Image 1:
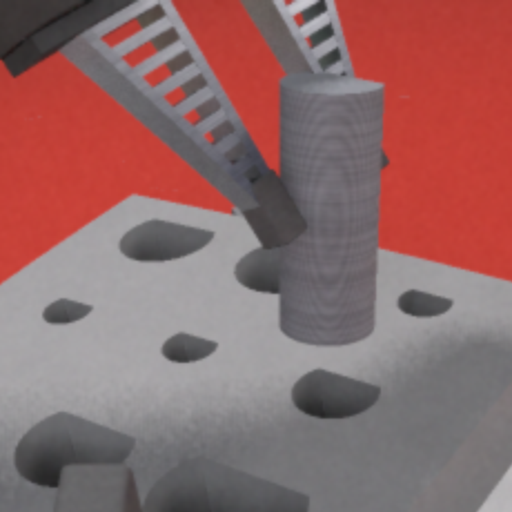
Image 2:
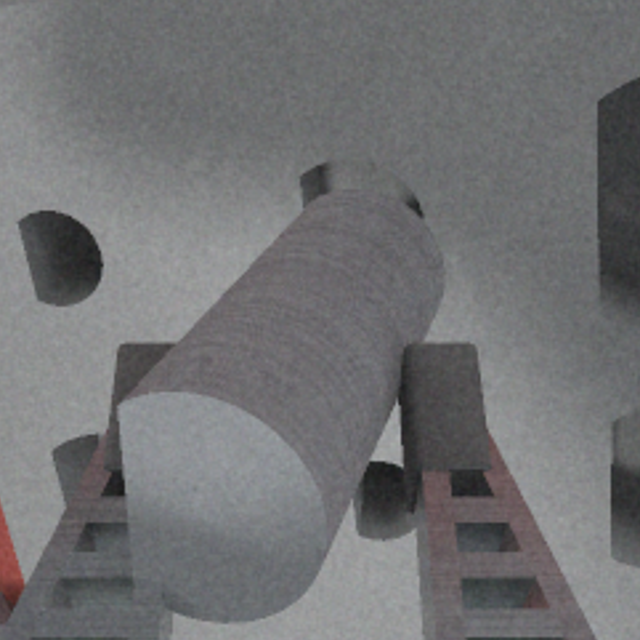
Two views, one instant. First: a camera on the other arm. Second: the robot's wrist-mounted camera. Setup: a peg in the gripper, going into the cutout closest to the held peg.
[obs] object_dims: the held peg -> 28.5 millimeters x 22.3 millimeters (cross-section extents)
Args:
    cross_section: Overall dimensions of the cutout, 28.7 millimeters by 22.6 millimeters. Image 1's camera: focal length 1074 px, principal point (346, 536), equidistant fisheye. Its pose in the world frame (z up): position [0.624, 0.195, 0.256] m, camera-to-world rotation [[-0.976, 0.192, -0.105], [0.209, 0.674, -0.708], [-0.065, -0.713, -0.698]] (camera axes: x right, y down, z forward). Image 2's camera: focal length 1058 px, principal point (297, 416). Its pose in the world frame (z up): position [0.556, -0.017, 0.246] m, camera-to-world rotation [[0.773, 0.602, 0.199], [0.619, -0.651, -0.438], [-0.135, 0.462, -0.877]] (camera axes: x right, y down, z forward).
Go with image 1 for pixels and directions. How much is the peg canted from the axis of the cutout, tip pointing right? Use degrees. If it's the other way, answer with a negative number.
-6
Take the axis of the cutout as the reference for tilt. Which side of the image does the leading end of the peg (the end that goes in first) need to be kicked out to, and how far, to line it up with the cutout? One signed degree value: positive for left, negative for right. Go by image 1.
-6°
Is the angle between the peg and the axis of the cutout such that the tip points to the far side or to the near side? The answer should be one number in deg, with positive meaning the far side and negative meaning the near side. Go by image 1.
-6
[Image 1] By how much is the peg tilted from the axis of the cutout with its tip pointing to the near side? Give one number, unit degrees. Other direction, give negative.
6
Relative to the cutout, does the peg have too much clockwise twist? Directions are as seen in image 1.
Yes.
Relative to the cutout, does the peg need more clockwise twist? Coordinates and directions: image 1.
No.
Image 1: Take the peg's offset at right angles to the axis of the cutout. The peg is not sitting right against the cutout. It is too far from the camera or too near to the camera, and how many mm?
Too near to the camera, by 4.8 mm.
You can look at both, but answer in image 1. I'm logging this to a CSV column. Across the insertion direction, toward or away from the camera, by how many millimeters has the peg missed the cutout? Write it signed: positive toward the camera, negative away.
4.8
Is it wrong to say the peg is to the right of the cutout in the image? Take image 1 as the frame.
Yes
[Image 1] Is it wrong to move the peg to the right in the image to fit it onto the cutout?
No
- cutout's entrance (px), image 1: (335, 391)
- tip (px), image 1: (327, 324)
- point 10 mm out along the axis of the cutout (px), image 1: (333, 365)
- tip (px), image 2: (359, 273)
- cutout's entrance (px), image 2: (349, 234)
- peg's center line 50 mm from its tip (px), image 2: (267, 410)
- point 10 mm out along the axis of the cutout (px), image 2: (344, 251)
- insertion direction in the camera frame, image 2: [0.13, -0.46, 0.88]
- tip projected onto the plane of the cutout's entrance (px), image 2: (371, 221)
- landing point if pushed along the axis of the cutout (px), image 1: (333, 400)
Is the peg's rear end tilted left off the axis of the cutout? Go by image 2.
yes
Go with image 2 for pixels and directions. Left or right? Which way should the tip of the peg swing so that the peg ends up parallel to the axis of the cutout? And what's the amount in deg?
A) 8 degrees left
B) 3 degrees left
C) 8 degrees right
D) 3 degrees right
A
